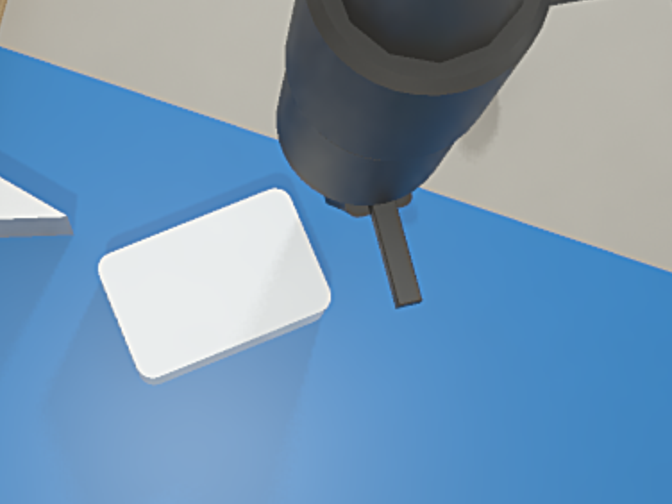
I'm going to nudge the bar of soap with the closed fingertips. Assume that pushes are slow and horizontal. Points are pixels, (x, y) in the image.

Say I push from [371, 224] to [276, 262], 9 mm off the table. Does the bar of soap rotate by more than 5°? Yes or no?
No
